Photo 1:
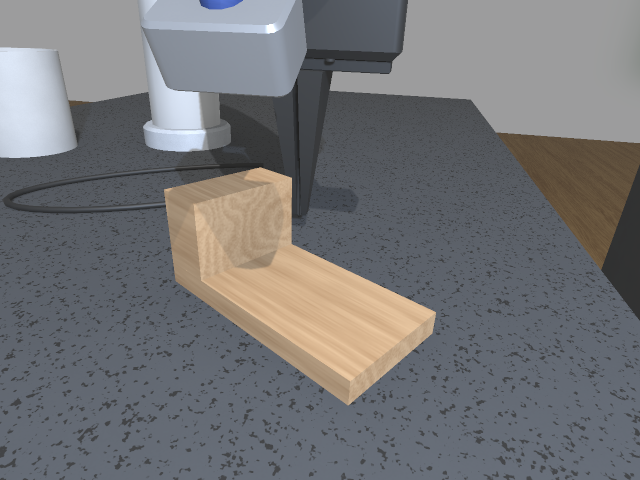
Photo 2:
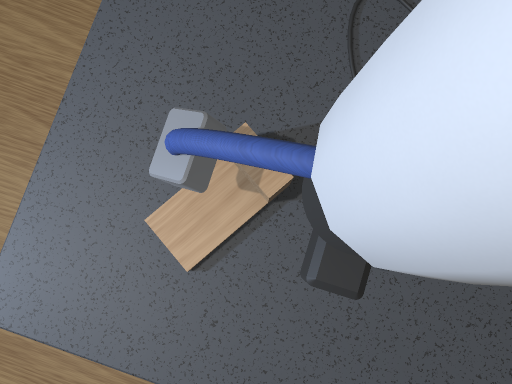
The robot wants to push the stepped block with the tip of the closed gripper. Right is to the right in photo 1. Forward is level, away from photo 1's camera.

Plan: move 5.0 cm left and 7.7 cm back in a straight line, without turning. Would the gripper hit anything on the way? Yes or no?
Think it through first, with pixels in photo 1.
Path of the gripper's tip: (299, 214) to (182, 274)
Height above the table: 0.9 cm to 0.9 cm
After 2.7 cm, a finger hits the stepped block at (260, 167).
Answer: Yes
